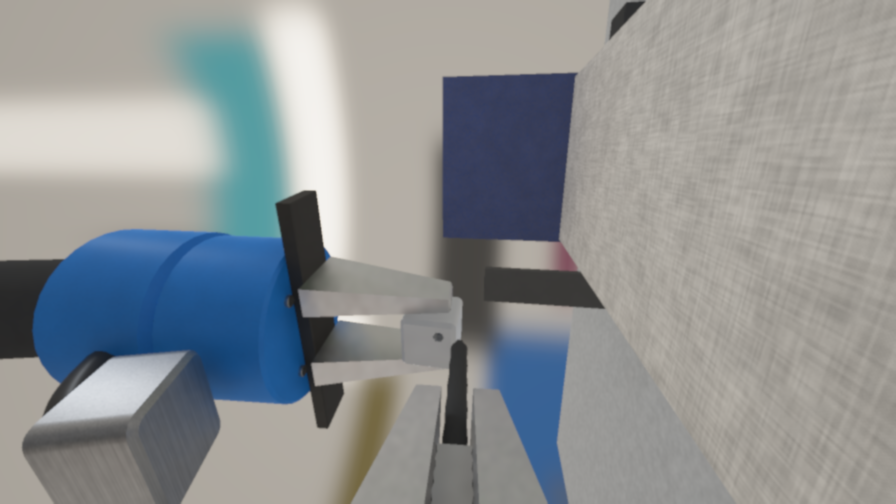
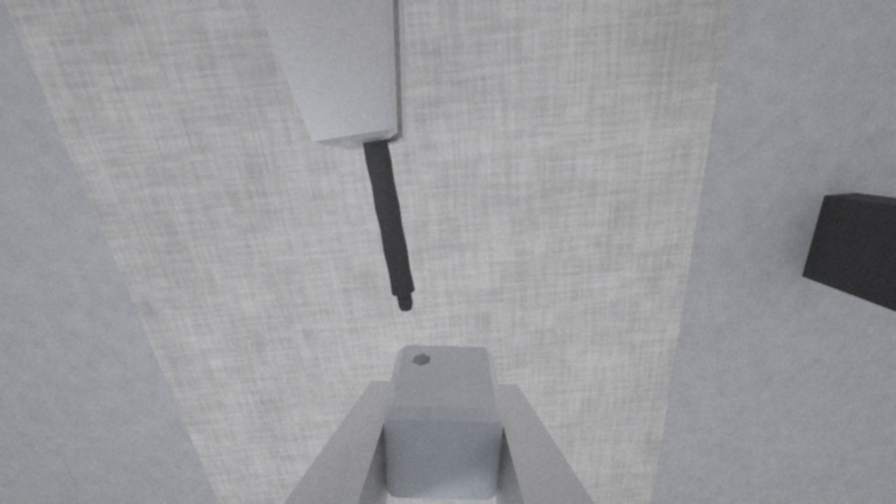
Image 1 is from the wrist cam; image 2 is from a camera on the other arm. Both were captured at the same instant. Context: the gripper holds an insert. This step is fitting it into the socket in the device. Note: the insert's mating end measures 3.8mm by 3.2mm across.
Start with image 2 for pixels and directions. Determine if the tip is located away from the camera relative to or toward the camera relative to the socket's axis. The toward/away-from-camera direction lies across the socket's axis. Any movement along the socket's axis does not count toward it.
away
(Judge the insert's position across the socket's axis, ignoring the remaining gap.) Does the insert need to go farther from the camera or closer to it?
Closer to the camera, by 9.4 mm.
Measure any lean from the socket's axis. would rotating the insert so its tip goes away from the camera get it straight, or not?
yes
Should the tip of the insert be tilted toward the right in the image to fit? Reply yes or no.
no
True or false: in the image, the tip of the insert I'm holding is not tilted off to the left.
True
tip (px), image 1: (459, 342)
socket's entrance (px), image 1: (438, 337)
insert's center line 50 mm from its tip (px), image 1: (453, 458)
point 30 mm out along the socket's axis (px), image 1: (419, 398)
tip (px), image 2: (406, 309)
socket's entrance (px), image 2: (421, 358)
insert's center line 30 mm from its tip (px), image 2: (382, 182)
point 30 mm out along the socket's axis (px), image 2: (421, 226)
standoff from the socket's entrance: 7.2 mm
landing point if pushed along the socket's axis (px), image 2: (407, 335)
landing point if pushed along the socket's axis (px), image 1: (461, 330)
